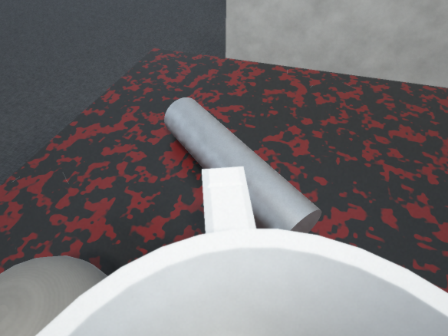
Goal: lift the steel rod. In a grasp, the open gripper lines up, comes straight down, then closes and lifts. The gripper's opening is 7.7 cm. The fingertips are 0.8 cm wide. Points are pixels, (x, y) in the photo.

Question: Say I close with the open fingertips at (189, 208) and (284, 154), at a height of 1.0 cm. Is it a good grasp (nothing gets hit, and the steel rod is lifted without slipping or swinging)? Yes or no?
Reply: Yes
